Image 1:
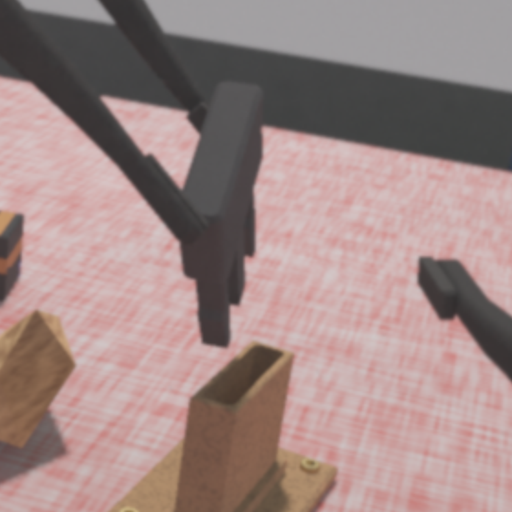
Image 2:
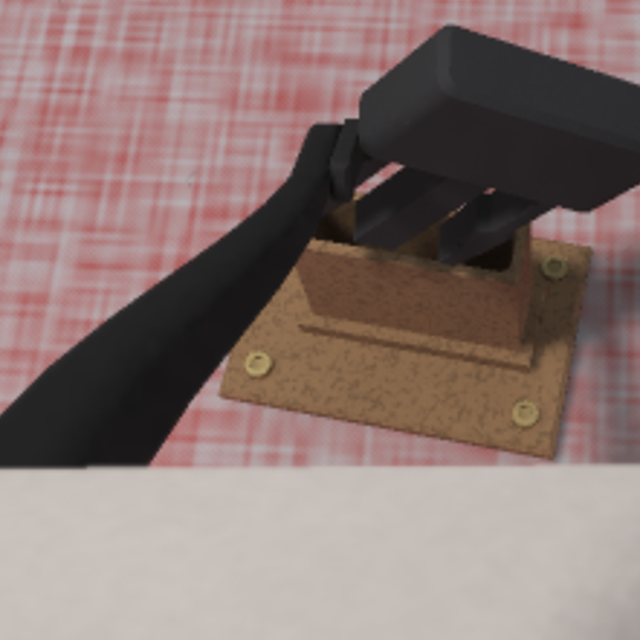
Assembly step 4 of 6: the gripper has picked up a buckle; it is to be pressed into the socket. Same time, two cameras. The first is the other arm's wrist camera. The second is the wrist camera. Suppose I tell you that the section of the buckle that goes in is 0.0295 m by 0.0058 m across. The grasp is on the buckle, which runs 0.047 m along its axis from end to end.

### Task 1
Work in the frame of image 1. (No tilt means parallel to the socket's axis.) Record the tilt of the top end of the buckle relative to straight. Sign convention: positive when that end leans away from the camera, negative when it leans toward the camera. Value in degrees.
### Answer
-33°

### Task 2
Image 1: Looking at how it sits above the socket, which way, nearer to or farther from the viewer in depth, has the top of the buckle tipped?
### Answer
Toward the viewer

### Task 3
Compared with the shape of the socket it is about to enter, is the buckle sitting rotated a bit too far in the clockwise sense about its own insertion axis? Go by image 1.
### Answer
No

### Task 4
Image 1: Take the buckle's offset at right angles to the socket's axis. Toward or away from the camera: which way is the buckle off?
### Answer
Away from the camera

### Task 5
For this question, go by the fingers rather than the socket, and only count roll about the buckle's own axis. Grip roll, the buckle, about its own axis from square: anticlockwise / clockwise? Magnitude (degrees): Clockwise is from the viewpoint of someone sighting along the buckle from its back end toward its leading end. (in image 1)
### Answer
1° clockwise

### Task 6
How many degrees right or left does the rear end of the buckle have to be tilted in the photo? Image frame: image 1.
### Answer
6° right.

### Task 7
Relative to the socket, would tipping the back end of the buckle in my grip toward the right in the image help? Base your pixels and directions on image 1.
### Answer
Yes

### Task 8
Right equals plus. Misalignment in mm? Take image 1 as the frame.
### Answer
-5.6 mm

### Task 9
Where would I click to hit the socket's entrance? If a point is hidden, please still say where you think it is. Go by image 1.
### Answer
(244, 373)

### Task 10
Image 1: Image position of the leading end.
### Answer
(229, 294)

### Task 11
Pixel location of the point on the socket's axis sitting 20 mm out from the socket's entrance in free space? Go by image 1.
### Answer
(258, 287)

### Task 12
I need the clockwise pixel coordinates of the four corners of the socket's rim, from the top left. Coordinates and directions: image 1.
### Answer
(199, 396), (256, 343), (286, 352), (232, 407)

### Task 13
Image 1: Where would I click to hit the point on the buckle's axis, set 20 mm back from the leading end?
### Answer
(225, 237)

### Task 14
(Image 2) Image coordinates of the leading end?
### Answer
(372, 227)

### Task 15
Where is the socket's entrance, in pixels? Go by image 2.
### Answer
(409, 232)

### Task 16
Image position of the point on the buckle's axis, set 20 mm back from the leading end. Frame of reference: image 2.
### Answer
(448, 175)

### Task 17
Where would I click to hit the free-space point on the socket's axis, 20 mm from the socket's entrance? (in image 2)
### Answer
(398, 170)

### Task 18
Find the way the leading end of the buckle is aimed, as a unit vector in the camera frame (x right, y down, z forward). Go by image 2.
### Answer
[-0.54, 0.35, 0.76]

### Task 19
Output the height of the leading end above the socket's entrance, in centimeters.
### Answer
1.55

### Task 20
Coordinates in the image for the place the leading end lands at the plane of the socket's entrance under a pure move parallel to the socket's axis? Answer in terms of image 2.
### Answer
(382, 272)

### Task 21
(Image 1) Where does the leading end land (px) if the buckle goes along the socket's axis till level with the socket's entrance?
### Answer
(220, 360)

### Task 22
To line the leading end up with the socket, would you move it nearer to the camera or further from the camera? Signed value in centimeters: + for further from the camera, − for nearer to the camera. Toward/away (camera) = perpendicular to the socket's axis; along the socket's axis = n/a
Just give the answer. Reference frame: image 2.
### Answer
0.53
